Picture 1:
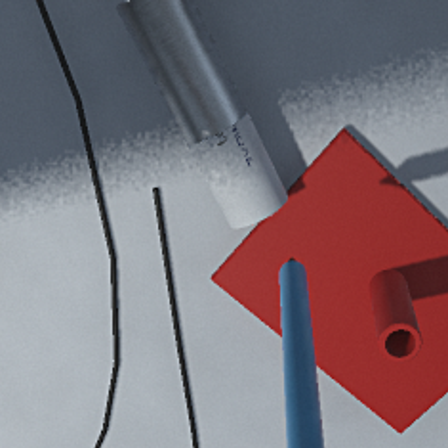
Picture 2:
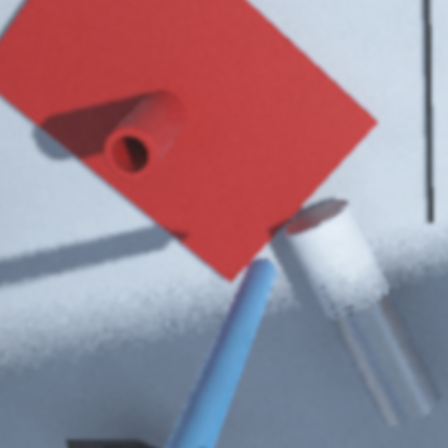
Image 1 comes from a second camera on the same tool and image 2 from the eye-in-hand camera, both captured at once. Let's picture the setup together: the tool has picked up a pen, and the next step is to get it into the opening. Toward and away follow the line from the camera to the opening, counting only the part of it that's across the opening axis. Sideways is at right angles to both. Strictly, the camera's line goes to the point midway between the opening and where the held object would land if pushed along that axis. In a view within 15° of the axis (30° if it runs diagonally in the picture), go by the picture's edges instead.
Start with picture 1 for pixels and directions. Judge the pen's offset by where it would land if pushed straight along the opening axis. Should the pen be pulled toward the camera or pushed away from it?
pushed
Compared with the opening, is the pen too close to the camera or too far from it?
Too close
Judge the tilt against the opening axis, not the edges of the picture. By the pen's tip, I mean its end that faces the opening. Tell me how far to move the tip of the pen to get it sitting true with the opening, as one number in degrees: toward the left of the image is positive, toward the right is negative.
-1.6°
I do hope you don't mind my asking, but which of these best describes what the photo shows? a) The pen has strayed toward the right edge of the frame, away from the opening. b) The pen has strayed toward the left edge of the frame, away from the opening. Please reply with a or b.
b
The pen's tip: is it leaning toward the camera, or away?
toward
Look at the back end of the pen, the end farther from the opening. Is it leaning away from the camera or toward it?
Away
